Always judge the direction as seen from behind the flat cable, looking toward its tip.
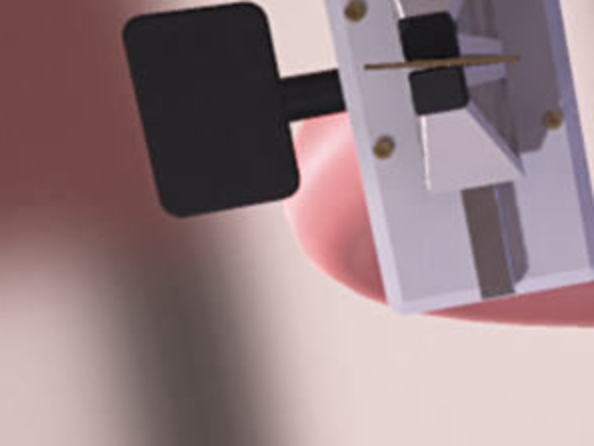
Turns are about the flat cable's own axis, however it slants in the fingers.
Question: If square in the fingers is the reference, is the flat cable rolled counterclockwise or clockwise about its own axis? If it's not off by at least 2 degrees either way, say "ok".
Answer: counterclockwise

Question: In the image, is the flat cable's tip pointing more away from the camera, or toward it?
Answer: toward

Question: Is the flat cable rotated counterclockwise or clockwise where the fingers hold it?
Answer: counterclockwise
